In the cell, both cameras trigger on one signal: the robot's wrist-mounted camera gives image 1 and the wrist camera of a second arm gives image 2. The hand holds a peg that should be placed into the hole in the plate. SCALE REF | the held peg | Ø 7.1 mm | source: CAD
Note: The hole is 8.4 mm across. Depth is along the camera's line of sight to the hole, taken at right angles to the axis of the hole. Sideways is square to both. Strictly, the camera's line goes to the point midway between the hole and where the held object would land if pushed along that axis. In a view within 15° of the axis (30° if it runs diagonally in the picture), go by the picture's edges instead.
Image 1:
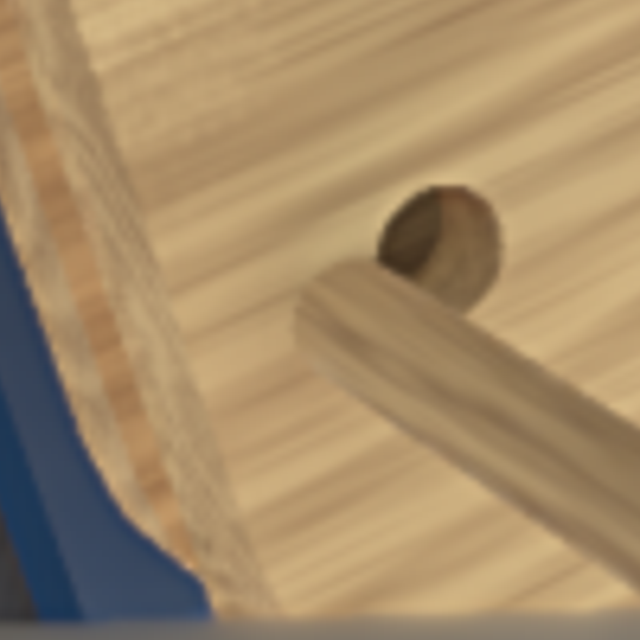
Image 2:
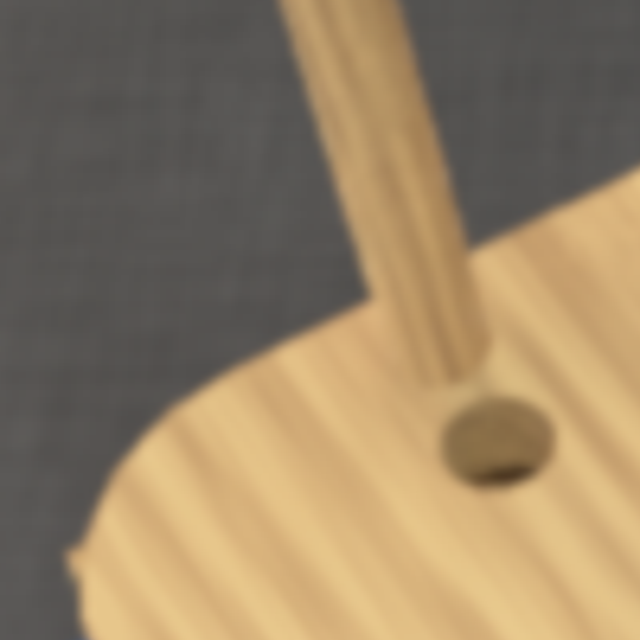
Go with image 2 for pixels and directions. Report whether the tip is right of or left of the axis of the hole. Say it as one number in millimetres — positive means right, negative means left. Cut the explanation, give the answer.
-2.6

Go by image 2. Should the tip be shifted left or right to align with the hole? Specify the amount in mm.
Right, 2.6 mm

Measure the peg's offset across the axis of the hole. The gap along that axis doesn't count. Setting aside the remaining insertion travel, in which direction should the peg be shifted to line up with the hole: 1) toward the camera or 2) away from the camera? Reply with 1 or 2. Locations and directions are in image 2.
1

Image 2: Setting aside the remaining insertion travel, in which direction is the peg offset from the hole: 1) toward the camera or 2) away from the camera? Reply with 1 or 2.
2

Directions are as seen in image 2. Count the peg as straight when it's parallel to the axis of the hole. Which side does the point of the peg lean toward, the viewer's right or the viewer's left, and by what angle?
The viewer's right, 3°
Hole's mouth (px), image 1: [440, 254]
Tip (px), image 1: [349, 318]
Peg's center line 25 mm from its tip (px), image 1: [568, 462]
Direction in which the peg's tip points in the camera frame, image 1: [-0.55, -0.31, 0.78]
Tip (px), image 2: [442, 349]
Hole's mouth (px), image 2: [497, 442]
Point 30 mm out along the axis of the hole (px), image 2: [443, 154]
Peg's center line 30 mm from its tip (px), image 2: [358, 64]
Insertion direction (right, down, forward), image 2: [0.07, 0.68, 0.73]
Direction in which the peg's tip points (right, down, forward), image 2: [0.13, 0.66, 0.74]
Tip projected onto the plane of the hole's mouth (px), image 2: [446, 372]
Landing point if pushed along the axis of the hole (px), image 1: [328, 307]

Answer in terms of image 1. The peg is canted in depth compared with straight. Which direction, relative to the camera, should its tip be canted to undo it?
Away from the camera

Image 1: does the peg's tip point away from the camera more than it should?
no
